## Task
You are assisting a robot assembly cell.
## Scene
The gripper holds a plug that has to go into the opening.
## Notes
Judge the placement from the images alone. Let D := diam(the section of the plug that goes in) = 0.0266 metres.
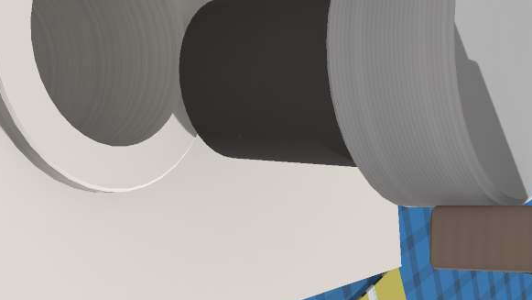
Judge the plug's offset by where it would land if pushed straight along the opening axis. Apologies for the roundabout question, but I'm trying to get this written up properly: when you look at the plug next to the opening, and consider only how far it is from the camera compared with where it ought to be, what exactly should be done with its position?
Move it closer to the camera
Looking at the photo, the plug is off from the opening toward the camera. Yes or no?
No
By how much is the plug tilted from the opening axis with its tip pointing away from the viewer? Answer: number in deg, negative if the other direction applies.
0
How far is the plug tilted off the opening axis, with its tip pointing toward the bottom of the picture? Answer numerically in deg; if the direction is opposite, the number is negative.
0
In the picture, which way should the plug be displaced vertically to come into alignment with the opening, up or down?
Up
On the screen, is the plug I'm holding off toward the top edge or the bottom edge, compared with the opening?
bottom
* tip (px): (233, 78)
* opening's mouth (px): (115, 42)
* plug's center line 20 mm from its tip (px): (348, 68)
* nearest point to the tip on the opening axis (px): (126, 40)
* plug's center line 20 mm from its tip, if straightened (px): (348, 68)
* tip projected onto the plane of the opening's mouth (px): (222, 79)
